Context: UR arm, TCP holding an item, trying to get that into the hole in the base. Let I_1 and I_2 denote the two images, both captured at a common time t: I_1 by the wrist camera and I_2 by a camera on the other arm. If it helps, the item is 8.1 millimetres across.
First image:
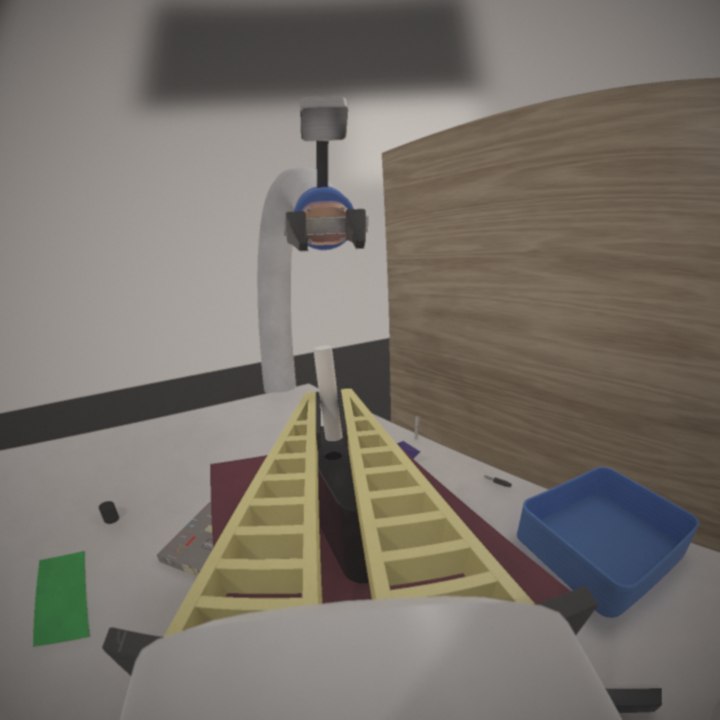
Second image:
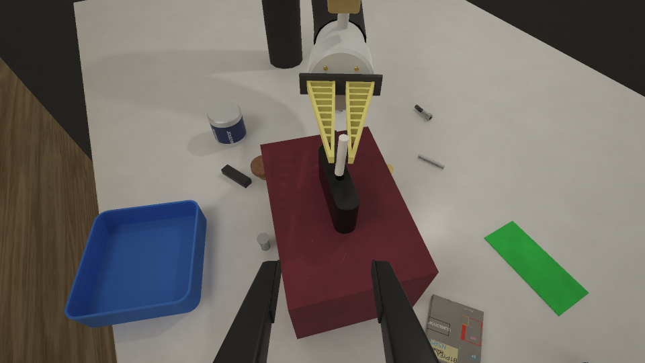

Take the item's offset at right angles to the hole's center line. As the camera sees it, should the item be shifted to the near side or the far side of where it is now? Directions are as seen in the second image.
the far side
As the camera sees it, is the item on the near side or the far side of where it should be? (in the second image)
the near side
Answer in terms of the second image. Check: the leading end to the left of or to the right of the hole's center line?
Left
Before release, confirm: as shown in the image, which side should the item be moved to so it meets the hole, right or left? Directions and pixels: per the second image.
Right
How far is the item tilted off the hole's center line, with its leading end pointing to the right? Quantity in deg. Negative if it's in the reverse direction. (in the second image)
-3
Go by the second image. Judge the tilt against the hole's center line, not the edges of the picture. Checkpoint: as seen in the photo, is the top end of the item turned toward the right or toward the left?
right
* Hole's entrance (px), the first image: (333, 455)
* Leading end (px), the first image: (334, 437)
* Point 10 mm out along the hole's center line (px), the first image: (331, 436)
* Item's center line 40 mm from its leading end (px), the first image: (323, 356)
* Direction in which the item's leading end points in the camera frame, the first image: [0.10, 0.97, 0.22]
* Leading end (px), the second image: (339, 172)
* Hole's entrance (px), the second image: (339, 177)
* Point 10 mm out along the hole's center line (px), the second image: (340, 170)
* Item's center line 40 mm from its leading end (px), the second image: (343, 141)
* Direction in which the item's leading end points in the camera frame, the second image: [-0.06, 0.61, 0.79]
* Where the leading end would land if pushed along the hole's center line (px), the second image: (338, 178)
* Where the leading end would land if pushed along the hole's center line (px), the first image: (335, 453)
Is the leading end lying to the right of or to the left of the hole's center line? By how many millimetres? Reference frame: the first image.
Right, 1.1 mm
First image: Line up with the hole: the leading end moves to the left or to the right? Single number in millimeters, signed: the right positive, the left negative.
-1.1
